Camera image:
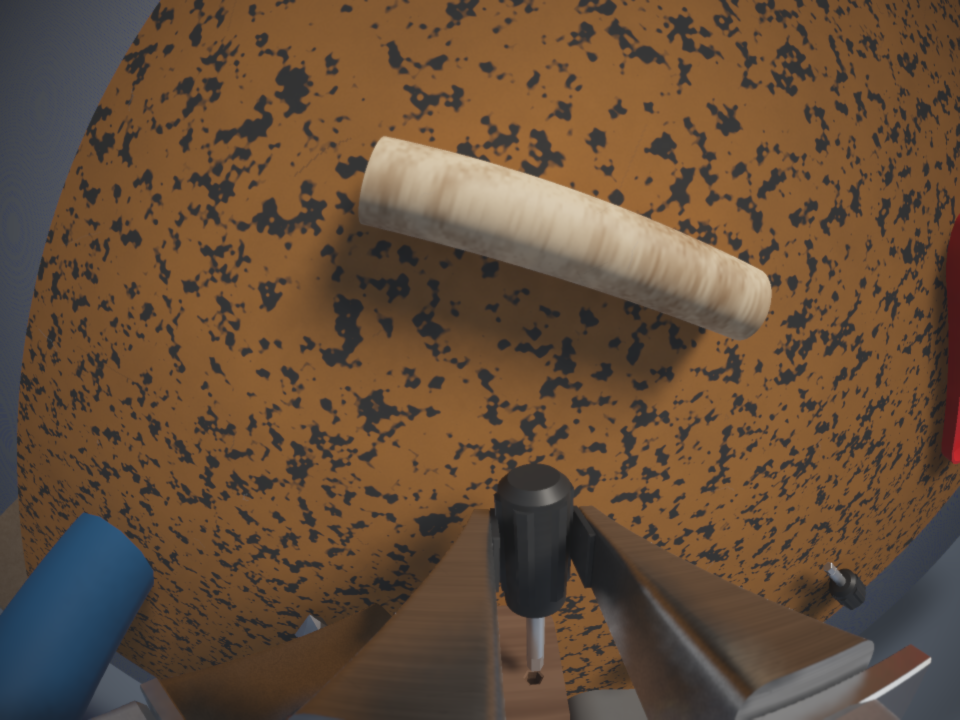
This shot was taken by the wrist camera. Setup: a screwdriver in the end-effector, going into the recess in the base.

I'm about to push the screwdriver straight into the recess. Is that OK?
No. Tilt the screwdriver's back end 4° right and 6° towards the camera, pivoting on its leading end. Then guide it straight in.
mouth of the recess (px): (533, 677)
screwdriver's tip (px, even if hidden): (535, 665)
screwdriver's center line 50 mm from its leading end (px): (535, 585)
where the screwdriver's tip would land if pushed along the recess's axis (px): (533, 676)
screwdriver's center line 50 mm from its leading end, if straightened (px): (545, 598)
